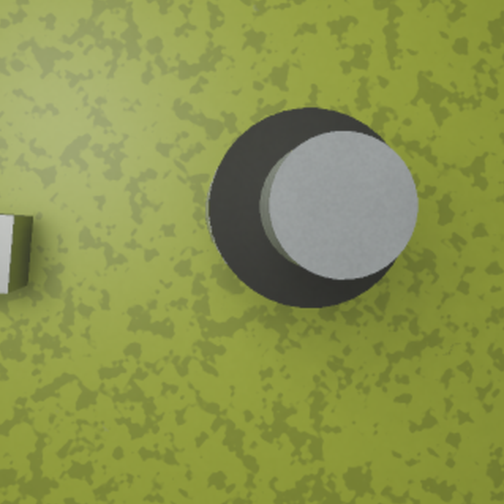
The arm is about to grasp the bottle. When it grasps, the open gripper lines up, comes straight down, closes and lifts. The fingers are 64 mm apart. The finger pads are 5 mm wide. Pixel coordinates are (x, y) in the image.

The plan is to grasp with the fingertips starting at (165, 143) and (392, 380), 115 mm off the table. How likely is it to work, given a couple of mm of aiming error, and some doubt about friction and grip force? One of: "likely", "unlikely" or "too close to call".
unlikely
